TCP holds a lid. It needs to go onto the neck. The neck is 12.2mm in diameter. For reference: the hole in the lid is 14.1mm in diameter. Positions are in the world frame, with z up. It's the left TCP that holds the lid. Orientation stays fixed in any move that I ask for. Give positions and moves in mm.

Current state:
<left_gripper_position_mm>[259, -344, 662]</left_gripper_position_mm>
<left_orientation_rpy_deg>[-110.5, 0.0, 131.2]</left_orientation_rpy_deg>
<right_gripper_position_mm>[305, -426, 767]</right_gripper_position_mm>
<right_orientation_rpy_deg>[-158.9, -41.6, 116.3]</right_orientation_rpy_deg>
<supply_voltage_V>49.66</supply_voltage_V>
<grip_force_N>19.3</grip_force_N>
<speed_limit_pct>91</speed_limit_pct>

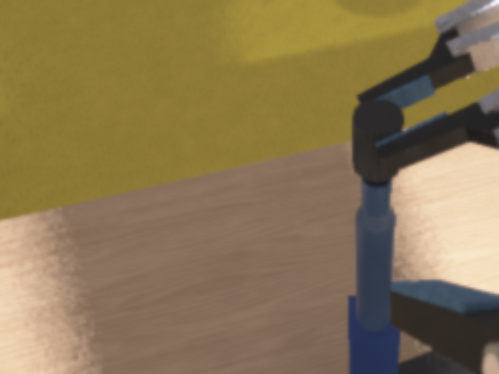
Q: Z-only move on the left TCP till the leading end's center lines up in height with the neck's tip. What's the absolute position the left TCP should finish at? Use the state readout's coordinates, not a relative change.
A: [259, -344, 655]
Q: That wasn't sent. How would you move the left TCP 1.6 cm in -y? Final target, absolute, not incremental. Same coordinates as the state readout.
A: [259, -360, 662]
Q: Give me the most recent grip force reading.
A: 19.3 N
